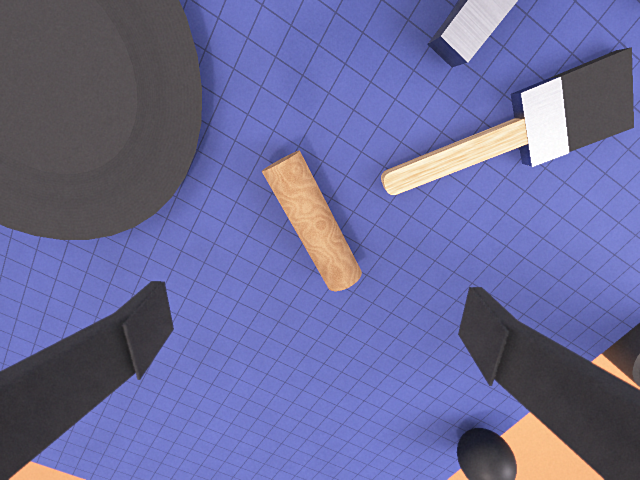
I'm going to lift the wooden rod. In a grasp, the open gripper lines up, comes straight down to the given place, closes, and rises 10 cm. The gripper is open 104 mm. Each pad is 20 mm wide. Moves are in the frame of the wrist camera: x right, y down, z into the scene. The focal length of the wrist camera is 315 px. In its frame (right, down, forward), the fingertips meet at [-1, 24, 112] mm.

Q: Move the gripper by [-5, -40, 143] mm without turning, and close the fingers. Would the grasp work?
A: Yes

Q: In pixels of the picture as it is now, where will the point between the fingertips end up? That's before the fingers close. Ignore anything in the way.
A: [312, 220]
